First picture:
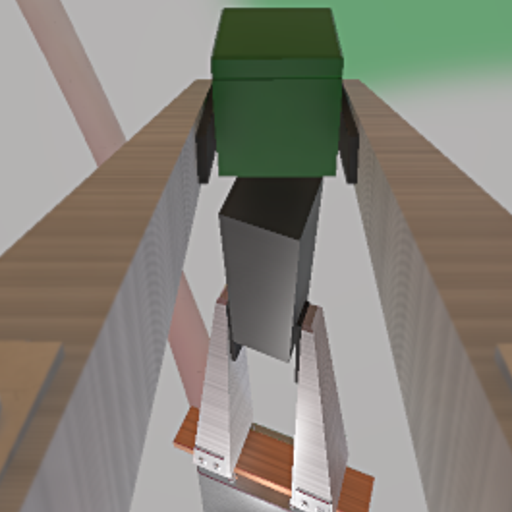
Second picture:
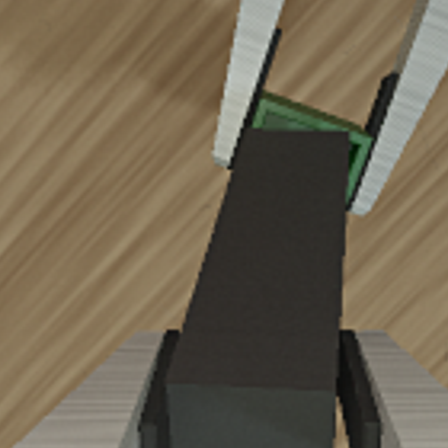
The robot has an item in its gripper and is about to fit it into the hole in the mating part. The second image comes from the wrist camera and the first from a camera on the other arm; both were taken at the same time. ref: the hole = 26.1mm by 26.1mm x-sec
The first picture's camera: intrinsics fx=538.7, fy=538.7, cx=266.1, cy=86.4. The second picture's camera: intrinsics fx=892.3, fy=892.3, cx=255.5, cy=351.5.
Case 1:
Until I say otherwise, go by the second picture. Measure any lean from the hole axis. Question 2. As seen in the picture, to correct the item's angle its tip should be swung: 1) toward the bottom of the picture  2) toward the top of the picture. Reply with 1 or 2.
1

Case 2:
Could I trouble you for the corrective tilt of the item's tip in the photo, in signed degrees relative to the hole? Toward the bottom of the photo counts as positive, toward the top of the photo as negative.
+14°

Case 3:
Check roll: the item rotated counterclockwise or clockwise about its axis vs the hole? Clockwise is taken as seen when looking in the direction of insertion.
counterclockwise

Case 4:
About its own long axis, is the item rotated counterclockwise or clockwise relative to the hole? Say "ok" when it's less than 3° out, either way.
counterclockwise

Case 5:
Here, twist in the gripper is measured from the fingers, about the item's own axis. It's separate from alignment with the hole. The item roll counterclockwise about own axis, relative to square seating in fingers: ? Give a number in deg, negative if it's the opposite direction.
1

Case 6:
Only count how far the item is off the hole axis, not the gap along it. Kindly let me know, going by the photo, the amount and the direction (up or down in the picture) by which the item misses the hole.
Up, 2 mm

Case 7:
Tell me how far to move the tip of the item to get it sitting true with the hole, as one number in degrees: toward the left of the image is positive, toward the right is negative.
6°

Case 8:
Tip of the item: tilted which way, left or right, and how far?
6° to the right
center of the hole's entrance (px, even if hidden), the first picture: [277, 142]
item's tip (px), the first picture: [273, 192]
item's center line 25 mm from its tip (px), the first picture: [272, 233]
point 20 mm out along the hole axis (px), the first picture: [277, 194]
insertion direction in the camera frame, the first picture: [-0.01, -0.87, -0.50]
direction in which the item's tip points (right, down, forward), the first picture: [0.00, -0.70, -0.71]
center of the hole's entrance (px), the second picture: [296, 175]
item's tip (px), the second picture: [297, 178]
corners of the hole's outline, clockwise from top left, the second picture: [267, 111], [359, 145], [324, 236], [235, 204]
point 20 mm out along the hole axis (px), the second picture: [300, 188]
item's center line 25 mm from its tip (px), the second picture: [289, 223]
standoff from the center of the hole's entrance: 18 mm
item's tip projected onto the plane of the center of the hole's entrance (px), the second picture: [294, 167]
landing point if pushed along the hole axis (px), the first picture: [272, 145]
